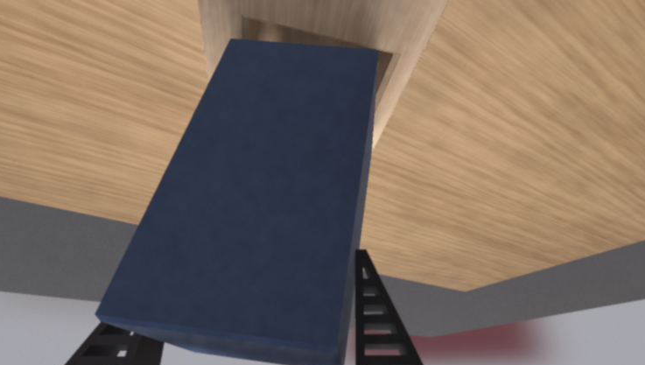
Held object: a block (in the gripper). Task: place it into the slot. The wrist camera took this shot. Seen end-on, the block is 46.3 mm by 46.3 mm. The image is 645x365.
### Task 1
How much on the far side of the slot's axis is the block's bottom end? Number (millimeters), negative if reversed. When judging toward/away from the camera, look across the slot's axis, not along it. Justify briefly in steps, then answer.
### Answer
Tip at (312, 100), slot at (312, 95)
Gap along the axis ≈ 4.9 mm
Pushed straight in, it lands at (313, 90)
Its miss has a component of 5.0 px toward the camera
Scale that way ≈ 2.04 px/mm
Offset = 5.0 / 2.04 = 2.5 mm
=> -2.5
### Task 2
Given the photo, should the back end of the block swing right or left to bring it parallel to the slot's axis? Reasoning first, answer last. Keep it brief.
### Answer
Tip at (312, 100)
50 mm back along its center line: (280, 219)
If it were straight, that would be at (303, 223)
The difference has a component of 22.4 px left
At about 3.43 px/mm, that's 22.4 / 3.43 = 6.5 mm
Its back end leans asin(6.5 / 50) = 7° that way, so its tip points right
=> Right
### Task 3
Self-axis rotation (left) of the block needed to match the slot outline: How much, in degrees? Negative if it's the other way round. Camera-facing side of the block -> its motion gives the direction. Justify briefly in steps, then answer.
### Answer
Across its tip, its midline runs from (253, 95) to (372, 105)
Matched to the slot, that would run from (251, 82) to (369, 117)
So it's rolled about 15° left
=> -15
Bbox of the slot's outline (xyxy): [247, 22, 394, 144]
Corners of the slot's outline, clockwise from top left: (247, 22), (394, 57), (356, 144), (248, 126)
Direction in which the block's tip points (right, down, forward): [0.13, -0.86, 0.49]
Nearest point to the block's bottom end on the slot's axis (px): (312, 105)
